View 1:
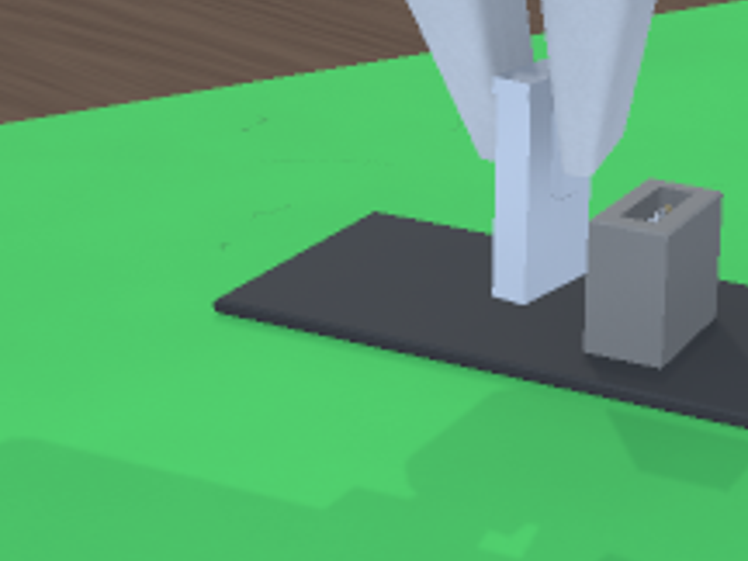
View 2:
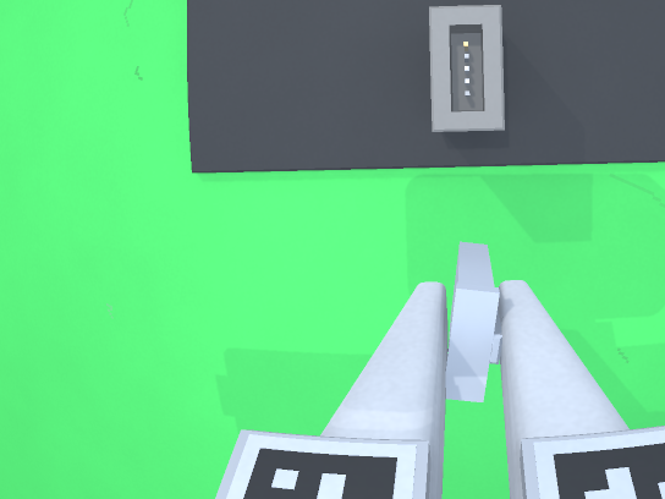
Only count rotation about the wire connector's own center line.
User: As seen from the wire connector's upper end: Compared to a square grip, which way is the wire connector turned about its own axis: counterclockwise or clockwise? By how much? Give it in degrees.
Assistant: Clockwise, 8.1 deg
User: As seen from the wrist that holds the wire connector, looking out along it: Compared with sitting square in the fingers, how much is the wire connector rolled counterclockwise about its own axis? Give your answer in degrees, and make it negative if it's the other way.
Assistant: -8.1
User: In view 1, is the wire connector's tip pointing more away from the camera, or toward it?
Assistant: Away
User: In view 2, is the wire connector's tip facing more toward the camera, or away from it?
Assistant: Away
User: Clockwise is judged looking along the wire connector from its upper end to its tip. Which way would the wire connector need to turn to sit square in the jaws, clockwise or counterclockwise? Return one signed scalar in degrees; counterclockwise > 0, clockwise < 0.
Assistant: 8.1
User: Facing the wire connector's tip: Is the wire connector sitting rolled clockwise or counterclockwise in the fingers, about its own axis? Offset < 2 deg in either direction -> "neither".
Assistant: Counterclockwise
